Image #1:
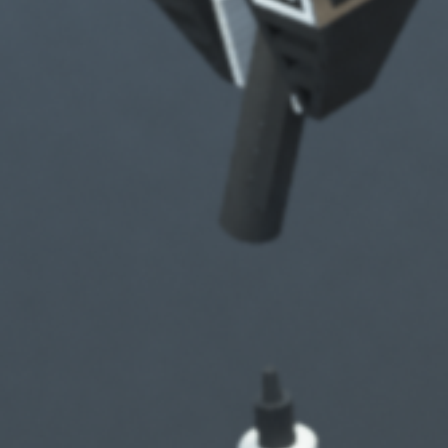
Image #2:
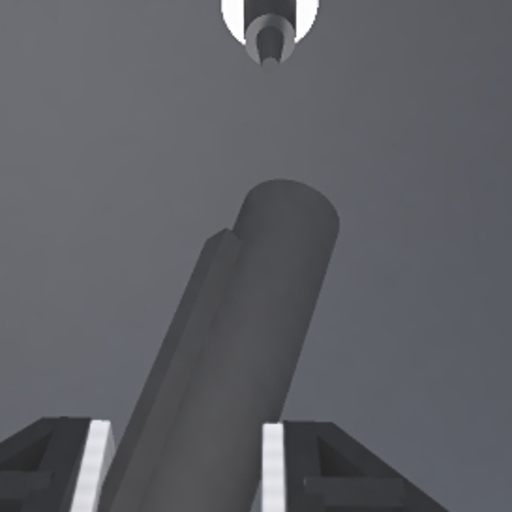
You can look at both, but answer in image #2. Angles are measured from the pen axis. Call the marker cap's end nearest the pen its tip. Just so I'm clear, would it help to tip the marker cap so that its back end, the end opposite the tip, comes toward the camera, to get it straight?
Yes
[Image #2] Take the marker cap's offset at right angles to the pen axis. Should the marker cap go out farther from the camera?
No
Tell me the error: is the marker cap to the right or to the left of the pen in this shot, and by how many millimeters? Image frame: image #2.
To the right, 2.4 millimeters
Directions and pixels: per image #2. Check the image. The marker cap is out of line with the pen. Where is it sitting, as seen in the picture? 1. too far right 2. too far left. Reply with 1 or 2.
1
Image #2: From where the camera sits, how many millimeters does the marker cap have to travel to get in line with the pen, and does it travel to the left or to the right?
2.4 mm, to the left
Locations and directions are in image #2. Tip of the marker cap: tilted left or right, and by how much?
Right by 16°
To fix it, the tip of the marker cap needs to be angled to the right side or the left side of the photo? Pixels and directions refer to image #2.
It needs to be angled to the left side.
